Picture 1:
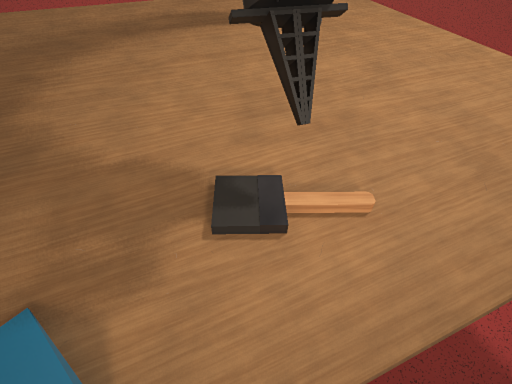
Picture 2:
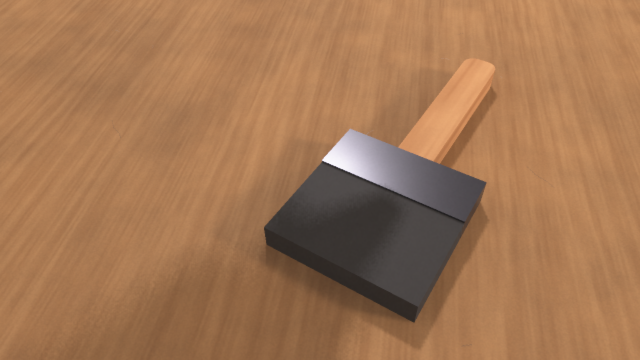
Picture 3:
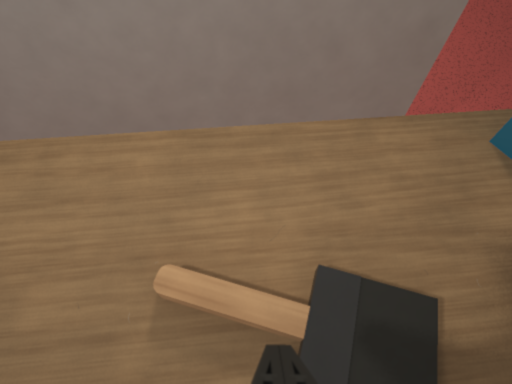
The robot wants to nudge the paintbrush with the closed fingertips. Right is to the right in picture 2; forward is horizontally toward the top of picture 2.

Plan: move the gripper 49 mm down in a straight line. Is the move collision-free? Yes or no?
Yes
